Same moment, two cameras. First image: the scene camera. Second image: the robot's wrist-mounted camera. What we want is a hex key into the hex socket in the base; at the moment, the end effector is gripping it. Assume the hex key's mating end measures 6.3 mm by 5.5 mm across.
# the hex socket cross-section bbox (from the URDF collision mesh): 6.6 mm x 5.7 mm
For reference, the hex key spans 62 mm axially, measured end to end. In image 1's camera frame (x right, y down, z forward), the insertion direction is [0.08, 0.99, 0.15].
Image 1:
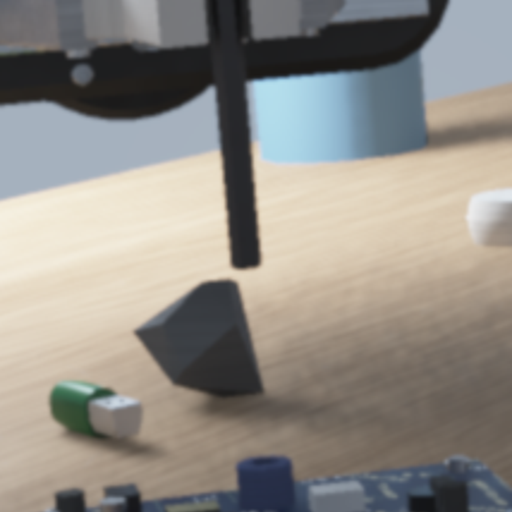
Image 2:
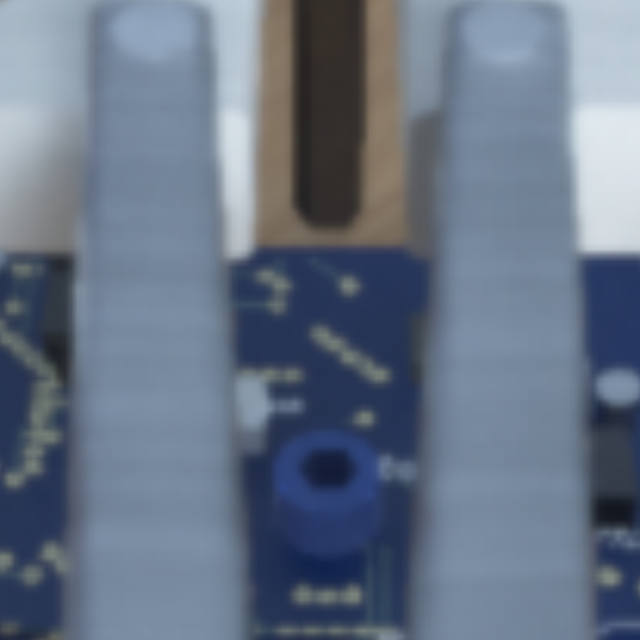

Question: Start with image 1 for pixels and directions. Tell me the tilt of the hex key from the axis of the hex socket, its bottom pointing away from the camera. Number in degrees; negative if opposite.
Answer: 0
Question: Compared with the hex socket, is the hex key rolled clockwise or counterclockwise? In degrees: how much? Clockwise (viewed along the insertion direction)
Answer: Can't tell exactly from this view: somewhere between 18° clockwise and 14° counterclockwise. I'd look again from closer, or from another side.
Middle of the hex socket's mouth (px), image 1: (263, 461)
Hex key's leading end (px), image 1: (246, 267)
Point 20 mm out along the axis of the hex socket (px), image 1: (255, 362)
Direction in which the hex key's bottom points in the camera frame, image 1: [0.08, 0.99, 0.15]
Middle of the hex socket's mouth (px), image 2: (328, 468)
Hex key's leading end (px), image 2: (328, 212)
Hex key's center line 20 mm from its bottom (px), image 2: (328, 47)
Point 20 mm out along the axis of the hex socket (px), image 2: (328, 346)
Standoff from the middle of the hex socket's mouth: 38.8 mm
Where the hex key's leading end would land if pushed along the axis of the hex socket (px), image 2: (328, 468)
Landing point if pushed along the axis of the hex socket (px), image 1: (263, 461)
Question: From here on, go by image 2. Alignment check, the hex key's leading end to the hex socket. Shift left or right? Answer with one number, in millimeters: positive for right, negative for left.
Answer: 0.0
